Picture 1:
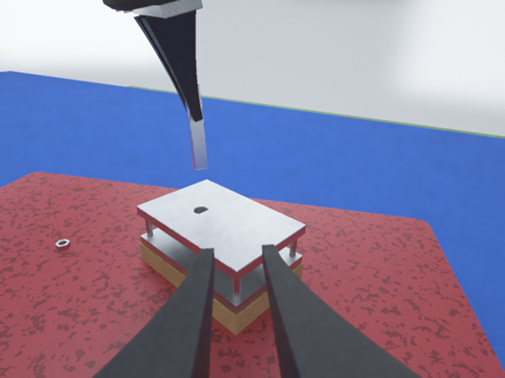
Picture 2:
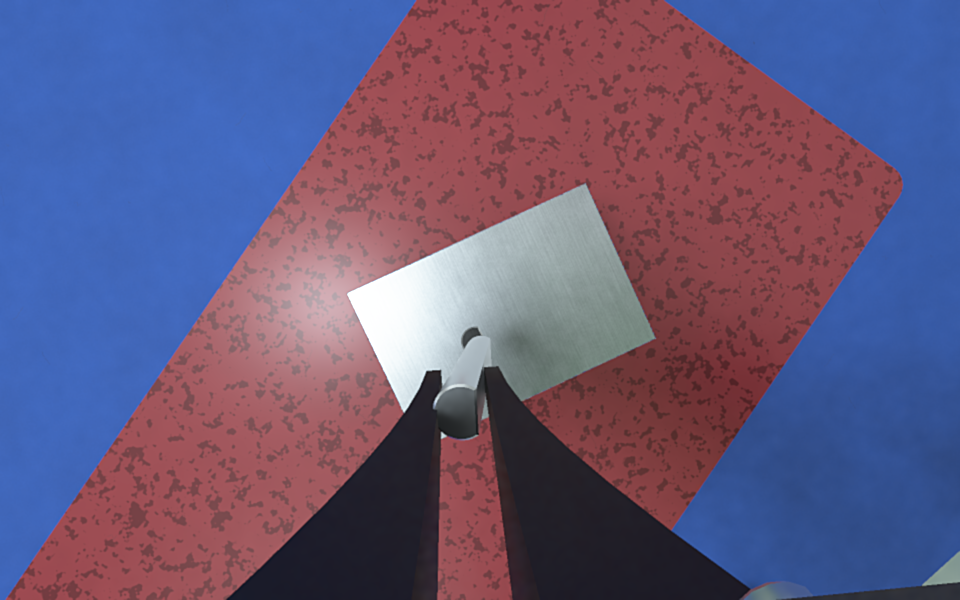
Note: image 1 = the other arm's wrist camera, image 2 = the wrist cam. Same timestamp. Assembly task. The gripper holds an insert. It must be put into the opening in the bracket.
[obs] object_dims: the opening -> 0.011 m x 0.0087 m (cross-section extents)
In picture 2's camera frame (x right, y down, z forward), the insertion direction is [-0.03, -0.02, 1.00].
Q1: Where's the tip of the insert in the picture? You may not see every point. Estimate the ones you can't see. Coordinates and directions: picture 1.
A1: [201, 168]
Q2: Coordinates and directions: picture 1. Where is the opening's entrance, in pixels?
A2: [201, 210]
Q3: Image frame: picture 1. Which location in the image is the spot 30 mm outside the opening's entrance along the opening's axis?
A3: [199, 174]
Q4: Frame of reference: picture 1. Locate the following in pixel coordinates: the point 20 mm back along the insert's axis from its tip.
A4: [197, 141]
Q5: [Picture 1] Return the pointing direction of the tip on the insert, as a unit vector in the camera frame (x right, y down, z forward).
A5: [0.05, 0.92, 0.38]
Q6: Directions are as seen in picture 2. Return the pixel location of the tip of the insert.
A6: [481, 351]
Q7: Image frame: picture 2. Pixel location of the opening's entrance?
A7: [475, 341]
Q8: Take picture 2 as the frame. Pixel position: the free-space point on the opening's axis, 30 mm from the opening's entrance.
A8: [476, 351]
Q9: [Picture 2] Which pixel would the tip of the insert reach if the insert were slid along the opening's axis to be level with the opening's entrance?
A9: [478, 339]
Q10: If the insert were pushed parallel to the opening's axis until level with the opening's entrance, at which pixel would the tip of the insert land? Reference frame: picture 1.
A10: [202, 210]
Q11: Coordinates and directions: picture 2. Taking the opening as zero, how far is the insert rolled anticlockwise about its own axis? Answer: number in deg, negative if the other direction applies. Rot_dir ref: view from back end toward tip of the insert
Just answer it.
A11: -22
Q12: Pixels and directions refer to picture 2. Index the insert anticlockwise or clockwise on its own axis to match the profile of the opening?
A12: Anticlockwise
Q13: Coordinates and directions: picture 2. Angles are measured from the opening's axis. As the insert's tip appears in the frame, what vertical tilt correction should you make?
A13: Tip tilted down
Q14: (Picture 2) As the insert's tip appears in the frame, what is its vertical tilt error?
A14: Tip tilted up
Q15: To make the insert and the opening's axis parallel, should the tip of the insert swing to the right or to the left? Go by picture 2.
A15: Left
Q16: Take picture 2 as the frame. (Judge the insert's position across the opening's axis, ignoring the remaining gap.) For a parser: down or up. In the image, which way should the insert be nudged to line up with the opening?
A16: down
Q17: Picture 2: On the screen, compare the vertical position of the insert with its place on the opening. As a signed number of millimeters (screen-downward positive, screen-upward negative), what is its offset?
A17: -0.8 mm
